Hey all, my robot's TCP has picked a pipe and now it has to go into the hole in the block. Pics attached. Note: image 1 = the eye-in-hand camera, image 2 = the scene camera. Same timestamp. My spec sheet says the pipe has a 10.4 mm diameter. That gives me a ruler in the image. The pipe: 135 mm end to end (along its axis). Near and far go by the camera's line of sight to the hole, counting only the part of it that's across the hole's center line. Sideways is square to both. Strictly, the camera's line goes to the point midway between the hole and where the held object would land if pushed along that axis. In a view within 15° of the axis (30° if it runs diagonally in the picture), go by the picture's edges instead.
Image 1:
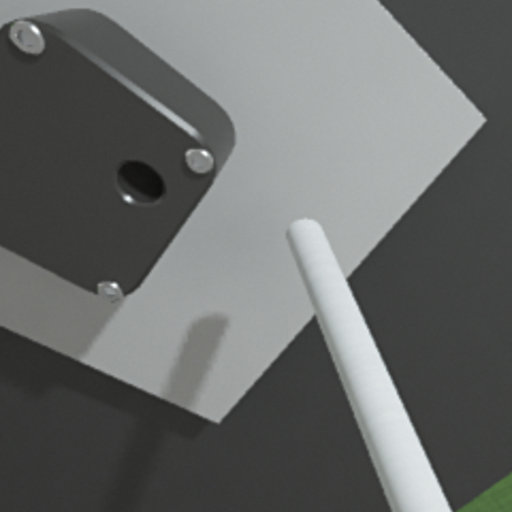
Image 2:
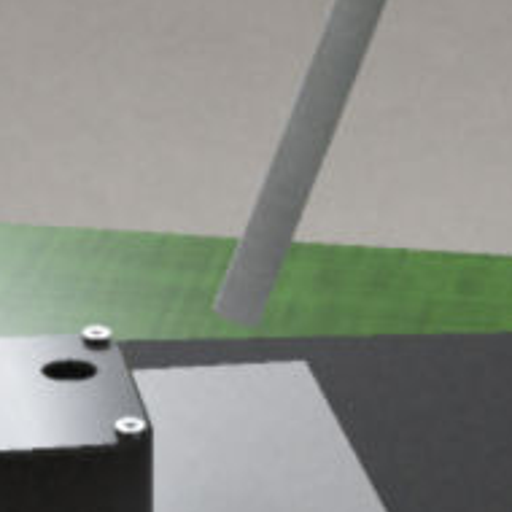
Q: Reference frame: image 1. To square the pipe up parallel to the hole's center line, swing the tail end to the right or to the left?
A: Left
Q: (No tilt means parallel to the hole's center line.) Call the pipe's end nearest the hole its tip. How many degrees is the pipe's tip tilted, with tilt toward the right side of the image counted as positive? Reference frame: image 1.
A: -20°
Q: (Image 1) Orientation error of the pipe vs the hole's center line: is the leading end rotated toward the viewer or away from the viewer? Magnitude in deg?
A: Toward, 2°
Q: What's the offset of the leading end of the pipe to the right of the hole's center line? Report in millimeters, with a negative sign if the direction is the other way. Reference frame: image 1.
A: 41
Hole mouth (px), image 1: (139, 183)
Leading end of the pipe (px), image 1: (304, 234)
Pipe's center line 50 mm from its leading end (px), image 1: (355, 355)
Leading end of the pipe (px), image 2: (235, 316)
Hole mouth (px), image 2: (69, 370)
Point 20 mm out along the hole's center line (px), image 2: (68, 282)
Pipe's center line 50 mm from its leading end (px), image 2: (318, 106)
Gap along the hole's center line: 3 mm
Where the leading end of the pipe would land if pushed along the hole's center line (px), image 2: (235, 330)
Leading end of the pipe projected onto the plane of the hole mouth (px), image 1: (305, 230)
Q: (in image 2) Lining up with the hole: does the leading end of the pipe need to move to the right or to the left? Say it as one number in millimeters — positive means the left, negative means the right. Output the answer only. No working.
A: 36
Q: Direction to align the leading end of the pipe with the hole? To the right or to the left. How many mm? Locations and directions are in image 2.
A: Left, 36 mm
